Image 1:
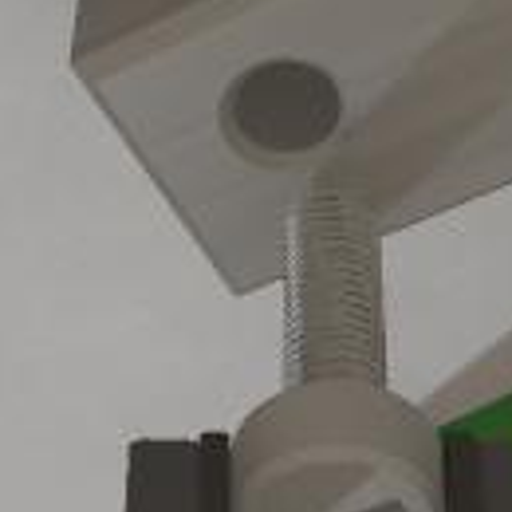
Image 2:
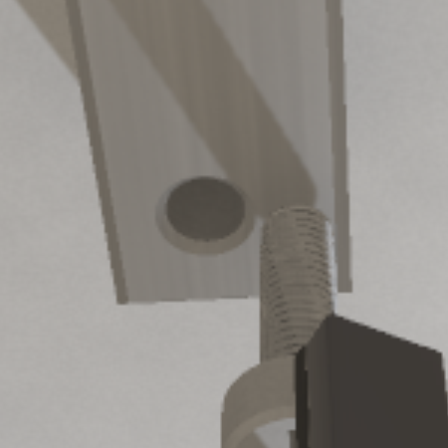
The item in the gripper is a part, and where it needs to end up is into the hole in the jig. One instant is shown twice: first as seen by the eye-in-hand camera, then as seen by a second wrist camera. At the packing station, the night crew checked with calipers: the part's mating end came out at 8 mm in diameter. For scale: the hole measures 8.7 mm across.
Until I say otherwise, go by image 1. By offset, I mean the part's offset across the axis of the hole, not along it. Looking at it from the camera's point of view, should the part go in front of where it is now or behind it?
front

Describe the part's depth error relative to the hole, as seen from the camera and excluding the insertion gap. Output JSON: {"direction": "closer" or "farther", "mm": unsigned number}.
{"direction": "farther", "mm": 9}

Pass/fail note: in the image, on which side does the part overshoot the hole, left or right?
Right

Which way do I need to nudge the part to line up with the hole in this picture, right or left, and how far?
Left, 4 mm

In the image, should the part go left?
Yes
